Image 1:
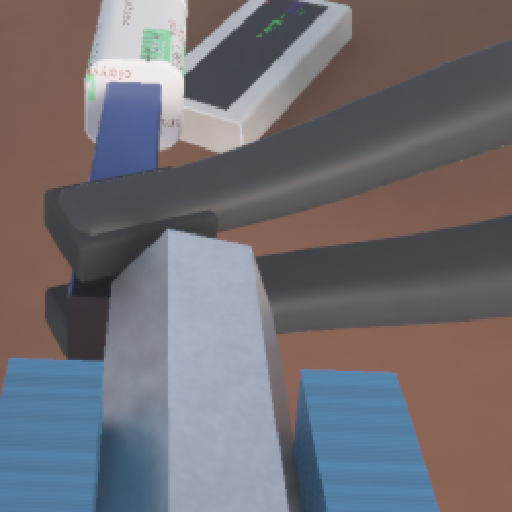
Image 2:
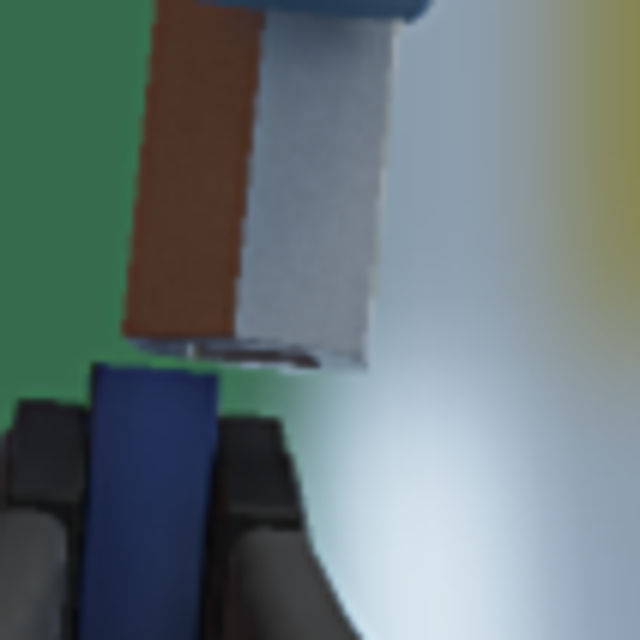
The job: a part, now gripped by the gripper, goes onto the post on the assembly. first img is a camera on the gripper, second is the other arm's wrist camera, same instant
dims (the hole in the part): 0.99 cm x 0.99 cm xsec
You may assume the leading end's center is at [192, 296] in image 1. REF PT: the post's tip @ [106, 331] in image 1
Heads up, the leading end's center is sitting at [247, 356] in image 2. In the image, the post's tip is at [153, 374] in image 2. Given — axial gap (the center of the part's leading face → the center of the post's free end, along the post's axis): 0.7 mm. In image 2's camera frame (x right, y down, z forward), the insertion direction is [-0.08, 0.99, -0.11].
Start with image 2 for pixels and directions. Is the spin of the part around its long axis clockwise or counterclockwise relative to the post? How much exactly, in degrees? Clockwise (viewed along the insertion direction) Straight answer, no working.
clockwise, 10.4°
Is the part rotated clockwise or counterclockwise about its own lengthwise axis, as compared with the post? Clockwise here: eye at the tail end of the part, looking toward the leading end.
clockwise
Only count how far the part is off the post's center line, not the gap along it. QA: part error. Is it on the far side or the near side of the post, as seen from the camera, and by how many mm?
Near side, 10 mm
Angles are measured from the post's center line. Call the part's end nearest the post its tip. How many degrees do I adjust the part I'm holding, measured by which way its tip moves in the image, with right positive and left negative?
1.8°
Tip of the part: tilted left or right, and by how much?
Left by 1.8°
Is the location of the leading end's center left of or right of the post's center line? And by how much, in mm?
right, 7 mm
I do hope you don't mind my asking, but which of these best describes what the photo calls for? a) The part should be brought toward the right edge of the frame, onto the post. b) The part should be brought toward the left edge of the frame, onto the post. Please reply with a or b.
b
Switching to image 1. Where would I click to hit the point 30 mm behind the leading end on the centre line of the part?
[201, 499]
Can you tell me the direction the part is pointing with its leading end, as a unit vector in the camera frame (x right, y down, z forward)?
[0.02, -0.34, 0.94]
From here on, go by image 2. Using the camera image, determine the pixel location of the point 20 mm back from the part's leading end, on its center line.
[274, 75]
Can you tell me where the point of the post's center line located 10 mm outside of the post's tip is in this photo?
[162, 242]
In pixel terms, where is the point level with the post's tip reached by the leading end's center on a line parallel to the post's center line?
[246, 365]
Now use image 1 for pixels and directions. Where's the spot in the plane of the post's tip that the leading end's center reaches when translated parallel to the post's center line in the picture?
[192, 293]
